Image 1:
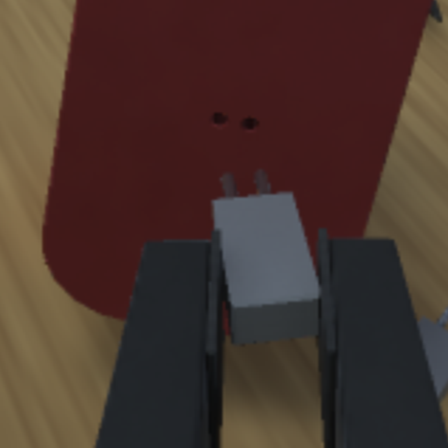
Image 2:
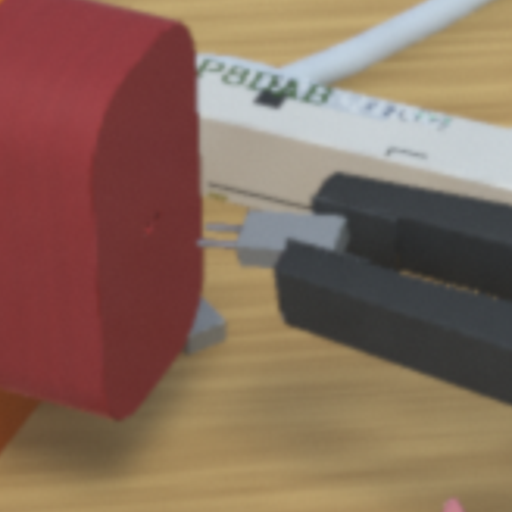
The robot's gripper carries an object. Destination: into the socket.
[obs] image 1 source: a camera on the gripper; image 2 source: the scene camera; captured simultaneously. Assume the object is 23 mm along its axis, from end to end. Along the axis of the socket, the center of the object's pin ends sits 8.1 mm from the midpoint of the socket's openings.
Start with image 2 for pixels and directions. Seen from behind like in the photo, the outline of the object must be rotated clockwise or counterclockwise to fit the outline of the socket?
clockwise
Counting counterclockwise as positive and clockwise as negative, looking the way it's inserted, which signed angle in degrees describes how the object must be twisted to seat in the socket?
-12°
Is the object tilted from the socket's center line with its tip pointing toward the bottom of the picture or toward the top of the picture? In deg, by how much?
10 degrees down
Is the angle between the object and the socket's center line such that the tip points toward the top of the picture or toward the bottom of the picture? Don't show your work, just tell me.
Down
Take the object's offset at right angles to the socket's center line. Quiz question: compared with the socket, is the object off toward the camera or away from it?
Away from it
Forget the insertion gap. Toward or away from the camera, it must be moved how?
Toward the camera
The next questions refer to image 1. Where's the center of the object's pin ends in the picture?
(244, 176)
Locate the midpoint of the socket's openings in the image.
(234, 122)
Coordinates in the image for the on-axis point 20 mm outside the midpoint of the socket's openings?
(232, 248)
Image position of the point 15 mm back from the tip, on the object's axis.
(264, 265)
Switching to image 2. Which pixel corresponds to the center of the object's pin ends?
(203, 234)
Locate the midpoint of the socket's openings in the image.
(153, 222)
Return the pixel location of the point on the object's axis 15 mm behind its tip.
(293, 241)
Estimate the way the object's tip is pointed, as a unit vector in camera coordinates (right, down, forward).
[-0.96, -0.09, 0.26]
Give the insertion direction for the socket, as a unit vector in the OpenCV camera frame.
[-0.93, -0.26, 0.25]
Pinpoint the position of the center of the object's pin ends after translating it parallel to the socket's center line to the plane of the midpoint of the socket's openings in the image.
(156, 222)
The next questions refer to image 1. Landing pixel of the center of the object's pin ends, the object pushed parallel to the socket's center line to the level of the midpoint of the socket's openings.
(244, 129)
